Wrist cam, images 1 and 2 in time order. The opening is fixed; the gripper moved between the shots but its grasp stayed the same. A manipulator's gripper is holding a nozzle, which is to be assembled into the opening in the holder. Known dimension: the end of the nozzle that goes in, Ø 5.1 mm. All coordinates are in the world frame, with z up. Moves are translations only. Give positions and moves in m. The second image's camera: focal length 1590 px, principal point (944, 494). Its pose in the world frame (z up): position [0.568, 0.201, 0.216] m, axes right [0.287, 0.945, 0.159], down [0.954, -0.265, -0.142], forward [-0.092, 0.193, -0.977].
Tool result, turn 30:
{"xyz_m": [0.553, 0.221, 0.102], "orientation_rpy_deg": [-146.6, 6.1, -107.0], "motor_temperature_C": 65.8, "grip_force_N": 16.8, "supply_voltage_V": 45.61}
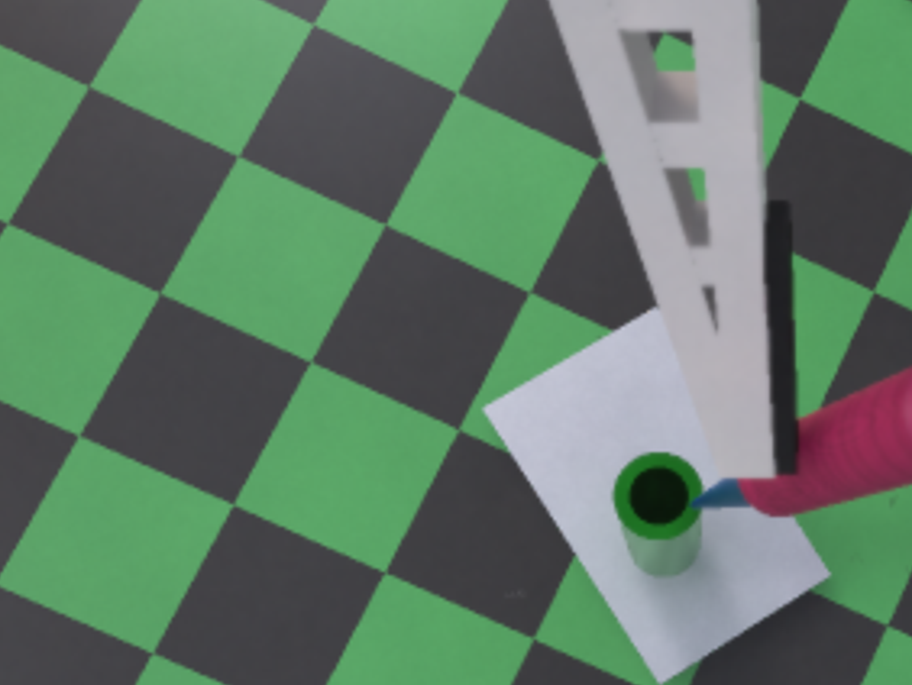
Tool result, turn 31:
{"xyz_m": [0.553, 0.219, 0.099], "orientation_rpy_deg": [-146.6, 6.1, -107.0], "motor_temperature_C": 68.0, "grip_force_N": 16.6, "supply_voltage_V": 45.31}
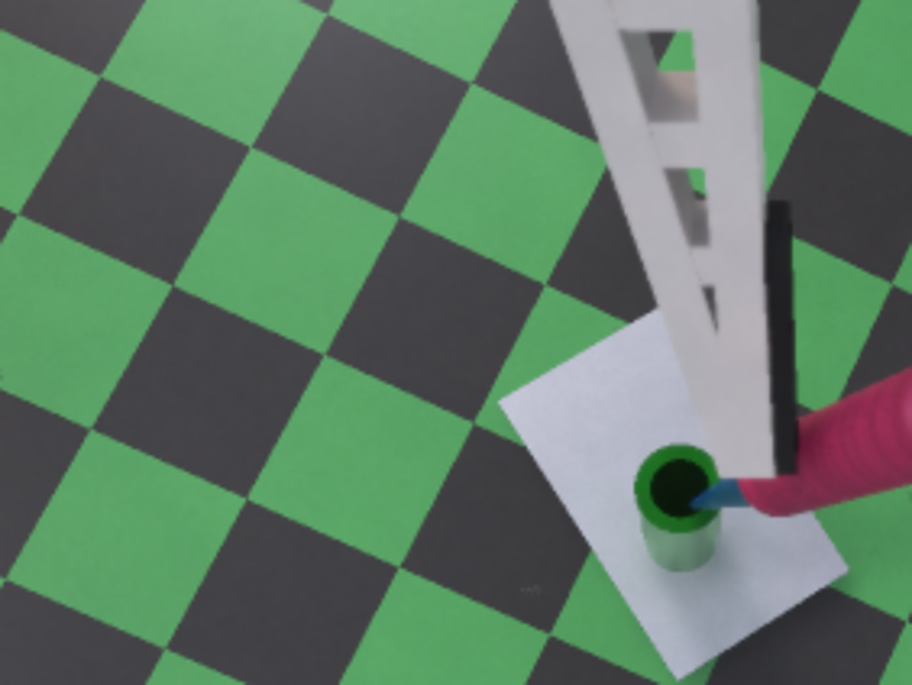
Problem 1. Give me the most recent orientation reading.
[-146.6, 6.1, -107.0]
